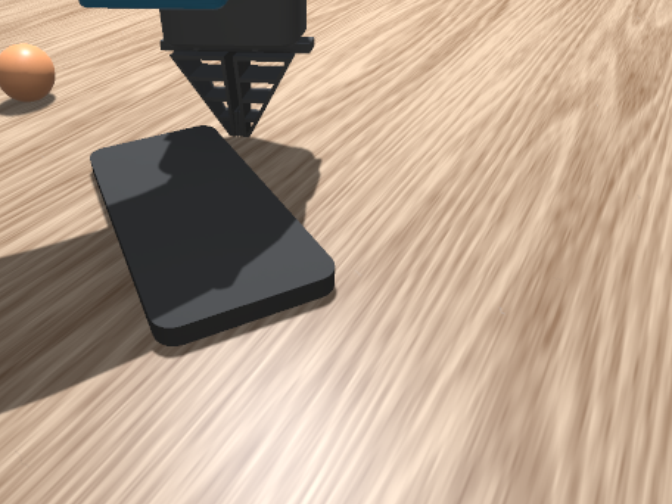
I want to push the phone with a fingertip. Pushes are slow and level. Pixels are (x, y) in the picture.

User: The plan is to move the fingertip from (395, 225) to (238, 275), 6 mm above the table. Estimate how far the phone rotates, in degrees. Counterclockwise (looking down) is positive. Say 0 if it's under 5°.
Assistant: -23
